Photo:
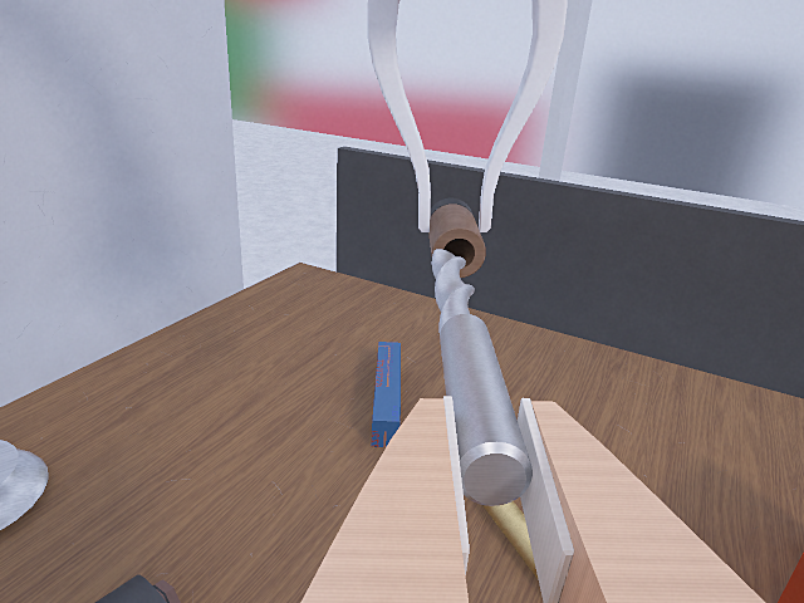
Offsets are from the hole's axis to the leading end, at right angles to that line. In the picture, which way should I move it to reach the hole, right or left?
right
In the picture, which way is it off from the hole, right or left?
left
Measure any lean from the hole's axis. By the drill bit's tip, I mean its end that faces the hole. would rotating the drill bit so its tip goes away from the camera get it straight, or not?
no
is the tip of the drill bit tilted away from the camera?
yes
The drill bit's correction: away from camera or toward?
Away from the camera.
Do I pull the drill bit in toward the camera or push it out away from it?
Push it out away from the camera, 3.4 mm.
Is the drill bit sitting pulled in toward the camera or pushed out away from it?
Pulled in toward the camera, 3.4 mm.
